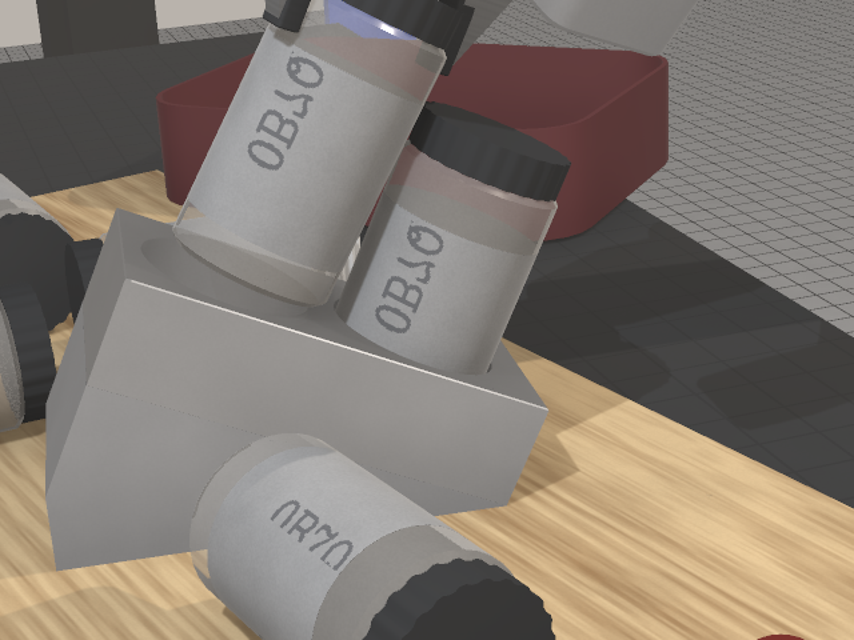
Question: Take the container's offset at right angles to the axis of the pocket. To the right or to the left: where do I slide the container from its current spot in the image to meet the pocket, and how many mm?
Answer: To the left, 6 mm
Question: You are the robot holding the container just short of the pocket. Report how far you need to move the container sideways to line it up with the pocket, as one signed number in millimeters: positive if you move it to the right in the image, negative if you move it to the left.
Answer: -6 mm
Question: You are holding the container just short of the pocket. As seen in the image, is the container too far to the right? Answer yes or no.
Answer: Yes
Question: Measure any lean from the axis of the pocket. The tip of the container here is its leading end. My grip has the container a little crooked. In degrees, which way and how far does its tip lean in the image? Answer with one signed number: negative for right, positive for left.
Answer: 5°
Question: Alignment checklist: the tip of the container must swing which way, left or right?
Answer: right
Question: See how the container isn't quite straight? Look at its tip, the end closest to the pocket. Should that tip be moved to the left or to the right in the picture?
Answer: Right
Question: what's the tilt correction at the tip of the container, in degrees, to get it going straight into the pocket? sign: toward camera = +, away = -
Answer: -4°
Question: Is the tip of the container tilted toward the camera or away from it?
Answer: toward
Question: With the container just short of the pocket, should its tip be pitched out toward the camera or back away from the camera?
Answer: Back away from the camera
